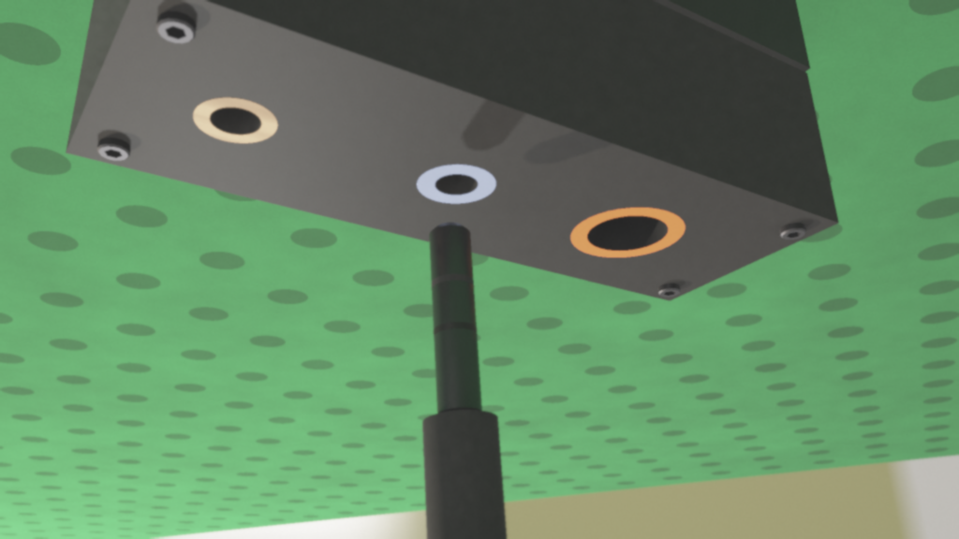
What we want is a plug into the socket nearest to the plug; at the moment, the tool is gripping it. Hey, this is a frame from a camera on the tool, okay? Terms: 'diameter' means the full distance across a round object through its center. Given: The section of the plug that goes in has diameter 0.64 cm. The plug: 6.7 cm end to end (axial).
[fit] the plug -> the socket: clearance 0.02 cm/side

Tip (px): [449, 229]
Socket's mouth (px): [456, 184]
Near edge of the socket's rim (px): [456, 173]
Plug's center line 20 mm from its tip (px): [456, 352]
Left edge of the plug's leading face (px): [434, 229]
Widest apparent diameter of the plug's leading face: 29 px
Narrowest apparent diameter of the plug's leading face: 13 px
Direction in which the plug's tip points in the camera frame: [-0.06, -0.91, 0.41]
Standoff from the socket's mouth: 7.5 mm
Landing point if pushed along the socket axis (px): [448, 186]
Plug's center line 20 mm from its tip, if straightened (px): [451, 353]

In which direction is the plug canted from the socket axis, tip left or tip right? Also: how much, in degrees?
Left, 2°

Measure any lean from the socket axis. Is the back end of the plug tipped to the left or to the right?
right

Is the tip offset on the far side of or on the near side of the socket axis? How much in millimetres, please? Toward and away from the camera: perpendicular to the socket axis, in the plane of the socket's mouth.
Far side, 0.5 mm
